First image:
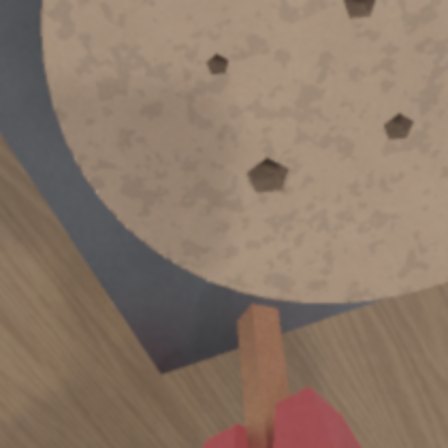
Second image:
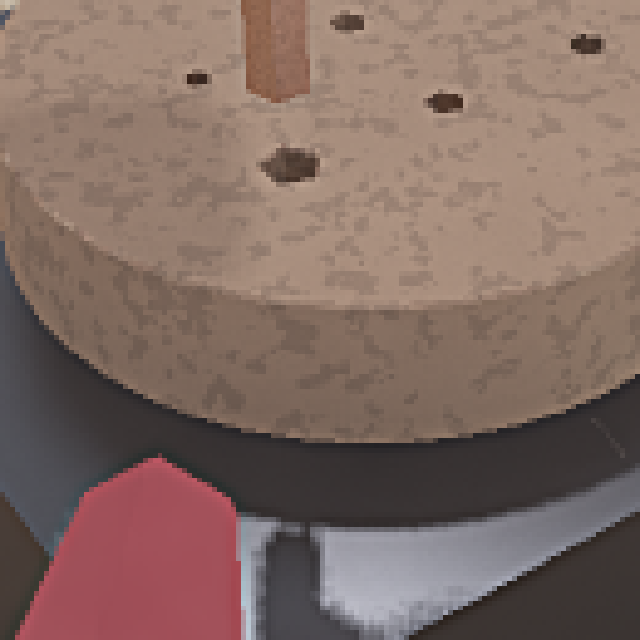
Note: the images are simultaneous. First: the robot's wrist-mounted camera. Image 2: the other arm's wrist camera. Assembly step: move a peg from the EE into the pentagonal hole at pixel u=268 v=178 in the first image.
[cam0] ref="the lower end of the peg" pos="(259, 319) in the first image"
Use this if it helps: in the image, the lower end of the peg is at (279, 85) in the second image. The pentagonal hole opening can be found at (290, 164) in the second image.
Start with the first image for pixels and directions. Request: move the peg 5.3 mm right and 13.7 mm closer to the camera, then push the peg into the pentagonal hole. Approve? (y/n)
No. Turn the peg 16° clockwise, as seen from its tail end. Then make that move, and guide it straight in.
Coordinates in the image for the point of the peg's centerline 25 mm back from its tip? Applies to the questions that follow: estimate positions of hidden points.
(271, 426)
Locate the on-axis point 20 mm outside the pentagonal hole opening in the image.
(279, 242)
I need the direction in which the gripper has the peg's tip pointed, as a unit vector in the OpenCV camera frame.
[-0.02, -0.68, 0.73]
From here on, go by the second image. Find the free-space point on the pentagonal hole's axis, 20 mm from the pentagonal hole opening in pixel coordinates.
(286, 36)
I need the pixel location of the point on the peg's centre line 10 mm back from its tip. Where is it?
(276, 14)
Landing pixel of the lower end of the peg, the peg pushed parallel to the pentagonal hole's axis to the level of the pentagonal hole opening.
(285, 236)
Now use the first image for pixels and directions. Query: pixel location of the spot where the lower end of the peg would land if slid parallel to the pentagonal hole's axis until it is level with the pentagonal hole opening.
(249, 242)
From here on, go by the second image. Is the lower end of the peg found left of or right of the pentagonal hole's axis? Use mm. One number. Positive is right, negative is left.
-1.0
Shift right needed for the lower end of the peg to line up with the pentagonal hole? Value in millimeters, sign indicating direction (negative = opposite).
1.0
